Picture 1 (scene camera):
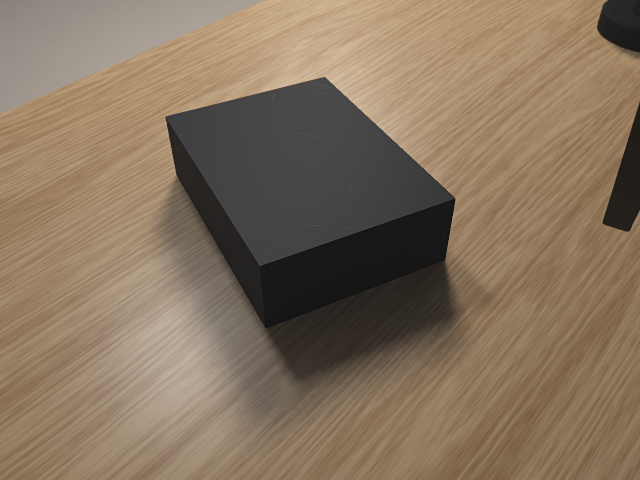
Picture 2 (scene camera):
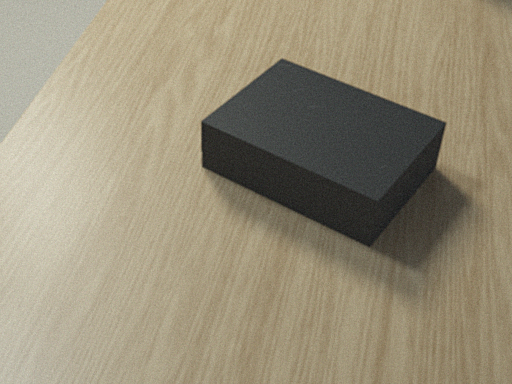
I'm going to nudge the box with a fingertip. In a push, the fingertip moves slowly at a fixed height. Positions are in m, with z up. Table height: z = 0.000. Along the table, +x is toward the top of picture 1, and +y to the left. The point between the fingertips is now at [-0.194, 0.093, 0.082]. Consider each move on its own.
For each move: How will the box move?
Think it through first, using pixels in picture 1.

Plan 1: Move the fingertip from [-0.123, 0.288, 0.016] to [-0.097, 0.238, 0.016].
Center of mass: [299, 185]
Path: [178, 231] to [273, 201]
The line of the push goes through the center of mass.
That leaves almost no lever to turn it.
Answer: It slides along with almost no turn.

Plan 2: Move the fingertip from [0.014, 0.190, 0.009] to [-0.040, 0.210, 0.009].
Center of mass: [299, 185]
Path: [349, 110] to [321, 154]
Looking along the push, its line passes 0.005 m right of the center of mass.
Pushing on the right turns it counterclockwise.
Answer: It slides, and turns counterclockwise by about 15° (seen from above).

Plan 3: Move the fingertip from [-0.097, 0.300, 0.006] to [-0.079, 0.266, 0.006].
Center of mass: [299, 185]
Path: [168, 215] to [229, 195]
Looking along the push, its line passes 0.030 m left of the center of mass.
Pushing on the left turns it clockwise.
Answer: It slides, and turns clockwise by about 15° (seen from above).

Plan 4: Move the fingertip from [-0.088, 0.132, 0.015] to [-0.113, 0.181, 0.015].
Center of mass: [299, 185]
Path: [455, 192] to [374, 219]
Looking along the push, its line passes 0.040 m left of the center of mass.
Pushing on the left turns it clockwise.
Answer: It slides, and turns clockwise by about 20° (seen from above).

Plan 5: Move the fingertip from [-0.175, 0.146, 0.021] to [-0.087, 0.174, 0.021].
Center of mass: [299, 185]
Path: [456, 292] to [383, 182]
Looking along the push, its line passes 0.047 m right of the center of mass.
Pushing on the right turns it counterclockwise.
Answer: It slides, and turns counterclockwise by about 25° (seen from above).
